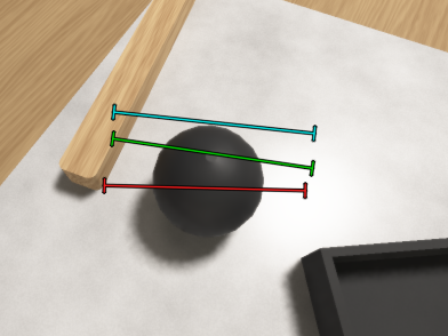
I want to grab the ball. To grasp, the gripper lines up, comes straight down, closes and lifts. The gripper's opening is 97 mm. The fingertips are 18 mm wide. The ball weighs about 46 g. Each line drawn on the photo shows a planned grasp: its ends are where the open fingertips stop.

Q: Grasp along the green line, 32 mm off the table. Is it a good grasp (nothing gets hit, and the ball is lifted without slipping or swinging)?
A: Yes
